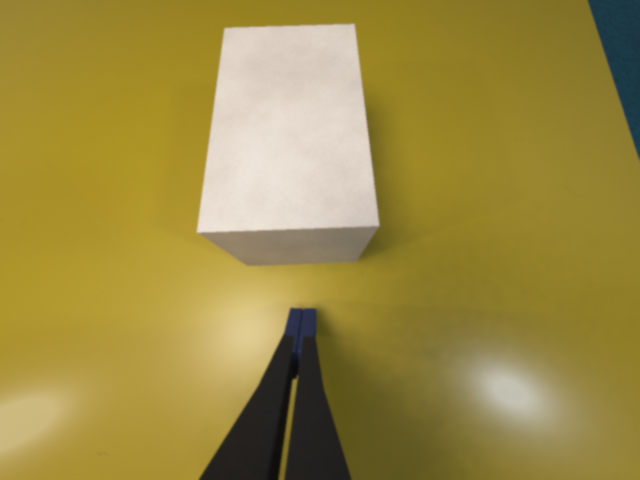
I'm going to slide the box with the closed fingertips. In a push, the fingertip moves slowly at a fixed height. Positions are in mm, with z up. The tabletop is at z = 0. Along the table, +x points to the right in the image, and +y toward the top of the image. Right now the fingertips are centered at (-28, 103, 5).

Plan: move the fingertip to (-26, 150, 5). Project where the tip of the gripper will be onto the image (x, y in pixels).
(308, 240)

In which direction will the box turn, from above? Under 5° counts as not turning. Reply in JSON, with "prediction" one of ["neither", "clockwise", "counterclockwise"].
{"prediction": "neither"}

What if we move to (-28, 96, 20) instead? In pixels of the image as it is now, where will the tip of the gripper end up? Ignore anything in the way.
(300, 337)

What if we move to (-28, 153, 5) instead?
(304, 237)
